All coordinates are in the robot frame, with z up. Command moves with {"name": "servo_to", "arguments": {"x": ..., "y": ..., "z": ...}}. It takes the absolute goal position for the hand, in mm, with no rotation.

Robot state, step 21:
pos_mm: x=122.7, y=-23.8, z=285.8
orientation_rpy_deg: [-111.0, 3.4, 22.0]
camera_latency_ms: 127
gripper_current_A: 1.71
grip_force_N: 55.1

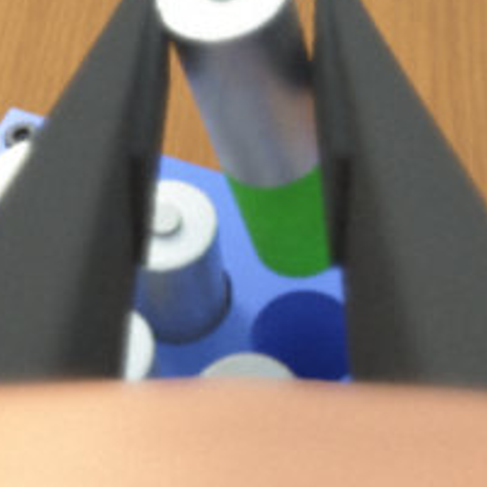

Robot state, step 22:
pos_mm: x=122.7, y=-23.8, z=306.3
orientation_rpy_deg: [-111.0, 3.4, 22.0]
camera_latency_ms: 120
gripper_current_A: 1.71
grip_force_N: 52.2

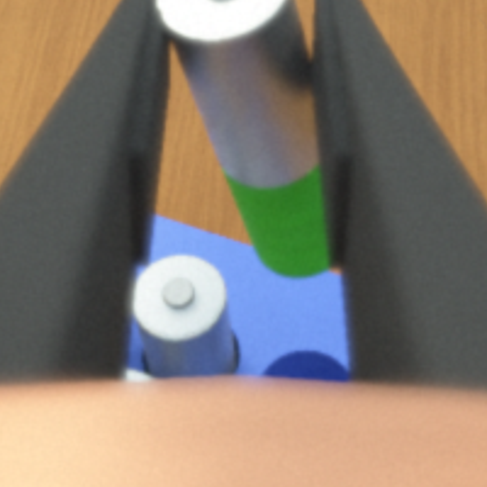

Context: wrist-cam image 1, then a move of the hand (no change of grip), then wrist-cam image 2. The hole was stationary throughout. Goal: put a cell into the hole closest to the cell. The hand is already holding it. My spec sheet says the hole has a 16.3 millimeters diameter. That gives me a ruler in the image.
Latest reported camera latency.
120 ms

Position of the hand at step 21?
x=122.7, y=-23.8, z=285.8

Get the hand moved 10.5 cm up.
{"name": "servo_to", "arguments": {"x": 122.7, "y": -23.8, "z": 411.3}}
